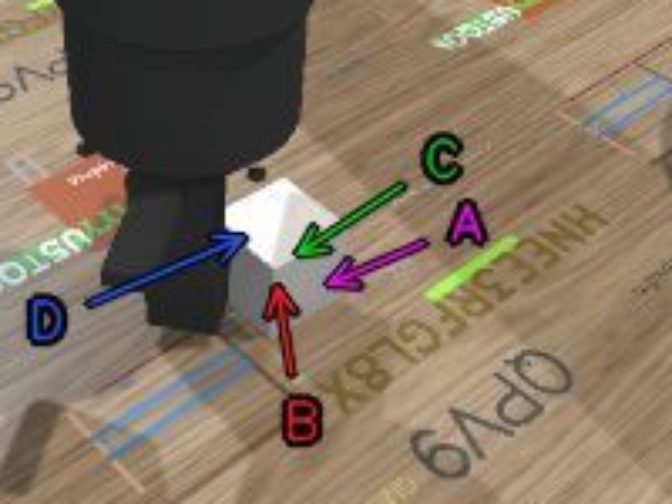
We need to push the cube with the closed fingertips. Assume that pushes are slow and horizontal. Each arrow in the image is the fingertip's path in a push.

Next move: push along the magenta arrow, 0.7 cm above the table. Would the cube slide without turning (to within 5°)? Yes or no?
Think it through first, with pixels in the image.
The push goes from [424, 242] to [329, 283].
In the image, it goes mostly left.
The center of mass is at [277, 257]. Projected to the push's height, it's at [276, 274].
The push's line passes below the center of mass.
Pushing left, below the center of mass, turns it clockwise.
Answer: No
